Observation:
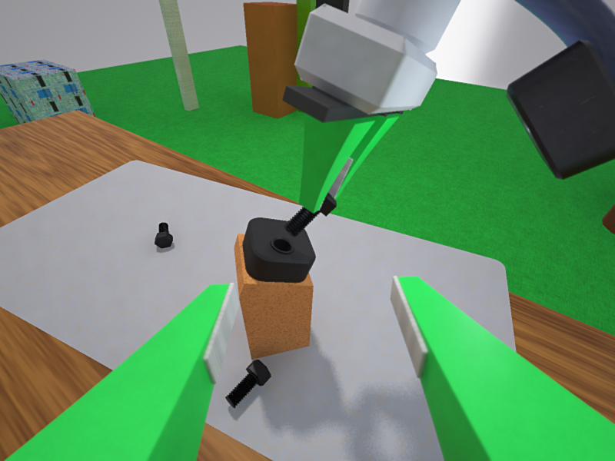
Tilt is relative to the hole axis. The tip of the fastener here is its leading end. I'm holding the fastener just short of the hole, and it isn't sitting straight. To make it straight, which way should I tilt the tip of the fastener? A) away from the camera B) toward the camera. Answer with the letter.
A
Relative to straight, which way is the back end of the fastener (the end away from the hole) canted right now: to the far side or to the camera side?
Far side
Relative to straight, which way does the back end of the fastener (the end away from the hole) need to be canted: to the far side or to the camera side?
Camera side
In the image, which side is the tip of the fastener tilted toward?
Left
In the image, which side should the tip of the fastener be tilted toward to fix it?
Right
